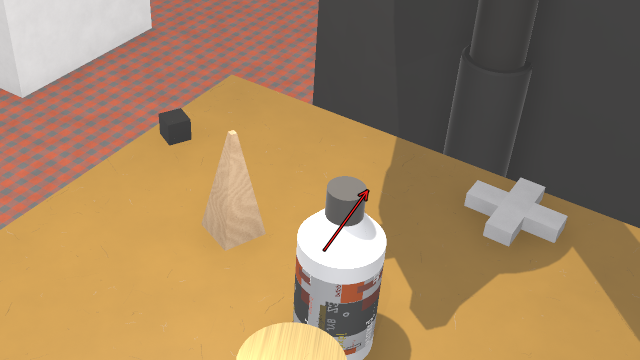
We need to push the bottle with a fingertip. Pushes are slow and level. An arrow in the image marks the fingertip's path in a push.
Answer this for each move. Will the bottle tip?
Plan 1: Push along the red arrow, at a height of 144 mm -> Yes
